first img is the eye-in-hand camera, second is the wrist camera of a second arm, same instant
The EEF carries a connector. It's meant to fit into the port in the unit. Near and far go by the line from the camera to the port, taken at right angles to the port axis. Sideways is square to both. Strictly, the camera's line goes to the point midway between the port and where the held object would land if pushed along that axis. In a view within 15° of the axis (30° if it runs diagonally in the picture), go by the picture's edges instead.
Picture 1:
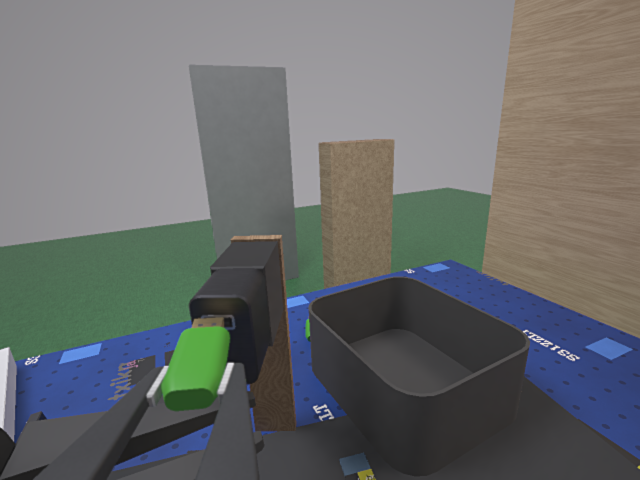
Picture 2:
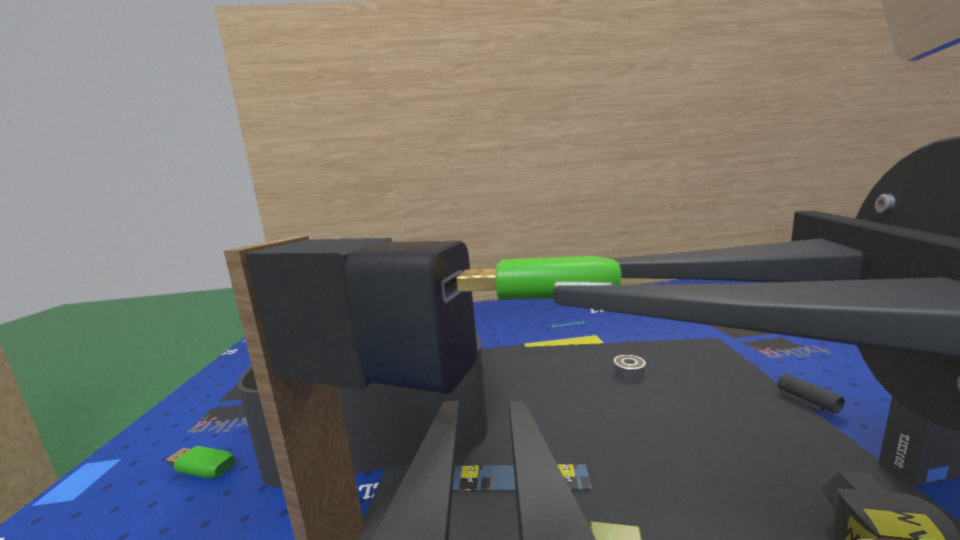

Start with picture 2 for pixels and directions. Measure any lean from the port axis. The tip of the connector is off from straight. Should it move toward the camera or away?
away
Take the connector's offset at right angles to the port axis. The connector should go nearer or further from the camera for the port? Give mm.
Further, 2.8 mm.
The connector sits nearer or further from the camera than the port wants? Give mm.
Nearer, 2.8 mm.
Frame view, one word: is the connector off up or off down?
up
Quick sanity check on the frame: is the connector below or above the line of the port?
Above
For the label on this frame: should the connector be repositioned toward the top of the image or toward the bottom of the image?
Bottom
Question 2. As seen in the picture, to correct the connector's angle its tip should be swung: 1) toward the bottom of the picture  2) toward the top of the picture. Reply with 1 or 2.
2
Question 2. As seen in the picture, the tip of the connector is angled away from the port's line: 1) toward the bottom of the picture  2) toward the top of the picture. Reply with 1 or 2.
1
